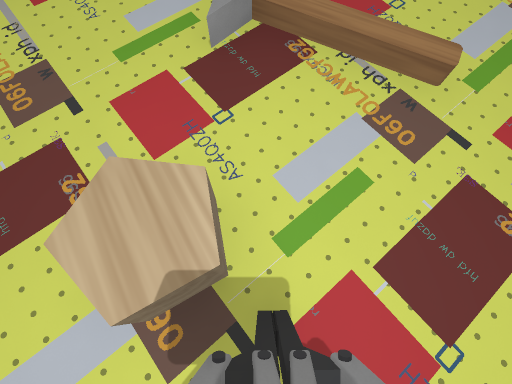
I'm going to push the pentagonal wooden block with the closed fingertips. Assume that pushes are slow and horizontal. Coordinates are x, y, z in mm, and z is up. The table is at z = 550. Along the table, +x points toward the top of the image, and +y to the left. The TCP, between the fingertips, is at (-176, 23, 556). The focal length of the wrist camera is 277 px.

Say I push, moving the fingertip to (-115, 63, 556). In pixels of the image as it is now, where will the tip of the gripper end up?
(199, 201)

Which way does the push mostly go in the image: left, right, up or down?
up

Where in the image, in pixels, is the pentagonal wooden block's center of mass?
(154, 237)

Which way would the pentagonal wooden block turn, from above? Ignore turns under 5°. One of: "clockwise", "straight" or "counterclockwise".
counterclockwise
